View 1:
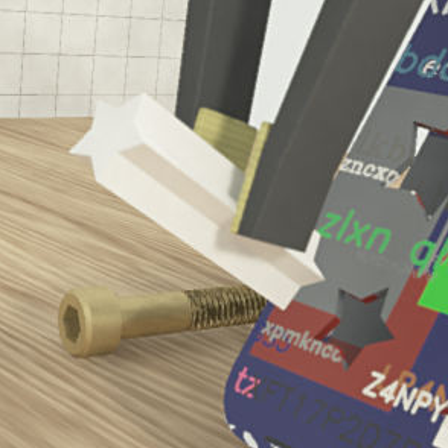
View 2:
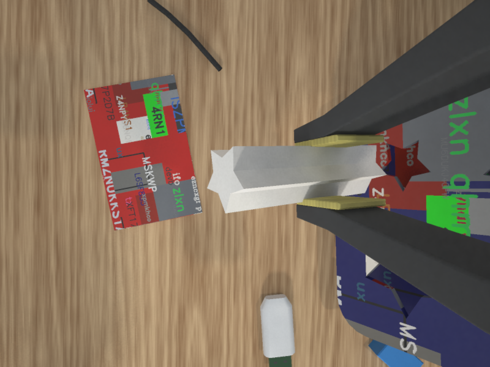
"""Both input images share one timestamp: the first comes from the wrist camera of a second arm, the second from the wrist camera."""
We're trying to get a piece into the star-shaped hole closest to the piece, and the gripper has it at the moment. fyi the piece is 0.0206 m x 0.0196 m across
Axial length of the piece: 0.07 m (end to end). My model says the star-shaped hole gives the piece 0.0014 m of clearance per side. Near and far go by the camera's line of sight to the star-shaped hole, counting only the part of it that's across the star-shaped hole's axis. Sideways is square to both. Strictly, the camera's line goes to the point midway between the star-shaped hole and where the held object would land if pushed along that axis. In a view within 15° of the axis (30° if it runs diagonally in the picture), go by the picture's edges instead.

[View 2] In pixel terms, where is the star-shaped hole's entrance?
(402, 164)

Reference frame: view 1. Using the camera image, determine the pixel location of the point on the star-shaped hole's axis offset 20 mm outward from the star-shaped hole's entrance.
(317, 292)

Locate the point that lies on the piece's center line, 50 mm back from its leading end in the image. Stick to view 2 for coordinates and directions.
(273, 173)

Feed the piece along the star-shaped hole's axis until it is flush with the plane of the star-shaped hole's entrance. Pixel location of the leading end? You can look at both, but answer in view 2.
(402, 165)

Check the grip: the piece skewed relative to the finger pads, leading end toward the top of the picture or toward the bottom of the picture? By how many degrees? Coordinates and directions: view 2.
Up, 2 degrees

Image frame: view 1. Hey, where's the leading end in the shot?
(292, 268)

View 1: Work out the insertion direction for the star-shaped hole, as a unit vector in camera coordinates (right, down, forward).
[0.51, 0.52, 0.69]

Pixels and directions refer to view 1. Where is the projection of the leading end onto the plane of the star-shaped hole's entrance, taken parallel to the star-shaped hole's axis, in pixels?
(358, 325)

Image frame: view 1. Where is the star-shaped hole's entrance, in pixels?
(355, 324)

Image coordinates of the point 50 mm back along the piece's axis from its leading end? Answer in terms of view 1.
(169, 177)

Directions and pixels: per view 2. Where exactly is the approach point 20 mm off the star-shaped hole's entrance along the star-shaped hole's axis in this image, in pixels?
(380, 164)

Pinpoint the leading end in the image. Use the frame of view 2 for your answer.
(363, 167)

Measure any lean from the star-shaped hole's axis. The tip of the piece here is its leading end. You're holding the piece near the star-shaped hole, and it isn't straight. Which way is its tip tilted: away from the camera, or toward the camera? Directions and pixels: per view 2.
toward

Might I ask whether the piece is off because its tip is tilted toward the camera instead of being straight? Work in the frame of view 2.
Yes

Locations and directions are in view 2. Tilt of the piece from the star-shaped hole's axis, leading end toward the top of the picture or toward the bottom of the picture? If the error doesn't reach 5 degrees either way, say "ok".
ok
